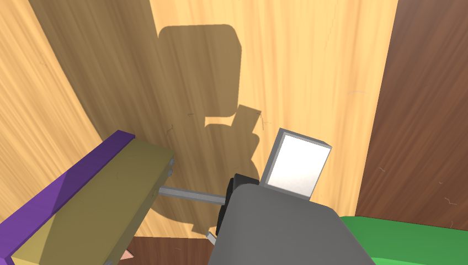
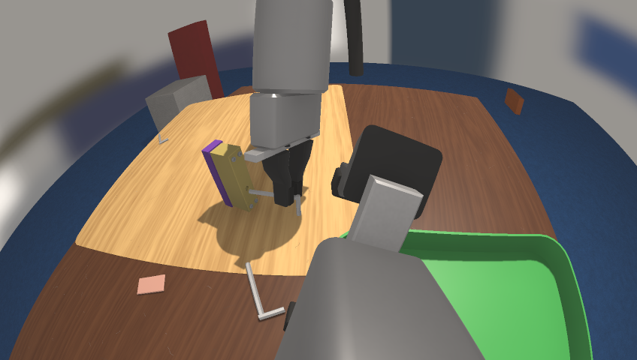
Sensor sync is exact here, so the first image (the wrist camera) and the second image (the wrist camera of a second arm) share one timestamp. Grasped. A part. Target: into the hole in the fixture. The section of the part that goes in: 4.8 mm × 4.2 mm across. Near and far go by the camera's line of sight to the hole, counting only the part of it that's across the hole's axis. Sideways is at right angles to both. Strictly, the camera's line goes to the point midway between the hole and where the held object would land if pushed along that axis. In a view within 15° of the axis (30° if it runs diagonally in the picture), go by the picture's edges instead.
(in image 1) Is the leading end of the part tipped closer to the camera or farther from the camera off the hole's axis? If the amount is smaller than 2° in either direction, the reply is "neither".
Farther

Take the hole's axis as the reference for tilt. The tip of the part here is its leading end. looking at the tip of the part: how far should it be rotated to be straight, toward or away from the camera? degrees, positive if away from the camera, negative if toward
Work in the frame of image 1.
-9°

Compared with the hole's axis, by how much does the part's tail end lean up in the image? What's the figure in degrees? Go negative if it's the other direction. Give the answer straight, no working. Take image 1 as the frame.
7

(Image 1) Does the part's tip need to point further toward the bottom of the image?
No

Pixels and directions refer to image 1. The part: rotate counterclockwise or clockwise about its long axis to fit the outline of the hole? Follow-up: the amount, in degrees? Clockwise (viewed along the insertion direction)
Hard to tell from this view: probably between 6° counterclockwise and 54° counterclockwise. I'd look again from closer, or from another side.

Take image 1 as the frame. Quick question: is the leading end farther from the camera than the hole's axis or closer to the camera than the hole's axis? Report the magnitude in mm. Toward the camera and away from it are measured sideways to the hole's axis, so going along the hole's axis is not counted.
Farther, 2.4 mm
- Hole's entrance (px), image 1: [153, 194]
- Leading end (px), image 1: [159, 190]
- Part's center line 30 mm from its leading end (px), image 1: [214, 199]
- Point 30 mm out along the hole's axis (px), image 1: [208, 210]
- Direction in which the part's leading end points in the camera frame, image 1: [-0.99, -0.14, 0.07]
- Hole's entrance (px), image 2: [247, 188]
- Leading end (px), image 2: [249, 191]
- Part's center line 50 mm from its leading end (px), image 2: [295, 197]
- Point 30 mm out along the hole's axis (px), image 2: [271, 195]
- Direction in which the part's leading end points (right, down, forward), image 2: [-0.96, -0.10, 0.25]
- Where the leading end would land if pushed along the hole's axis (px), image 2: [248, 191]
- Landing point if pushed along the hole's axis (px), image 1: [156, 189]

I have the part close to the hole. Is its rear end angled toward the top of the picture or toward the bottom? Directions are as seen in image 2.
Top

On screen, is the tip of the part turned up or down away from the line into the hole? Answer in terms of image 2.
down

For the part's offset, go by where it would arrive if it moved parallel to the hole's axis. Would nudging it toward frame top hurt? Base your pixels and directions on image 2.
No

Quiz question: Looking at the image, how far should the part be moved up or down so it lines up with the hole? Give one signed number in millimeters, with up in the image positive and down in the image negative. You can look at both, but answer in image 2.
+2.3 mm
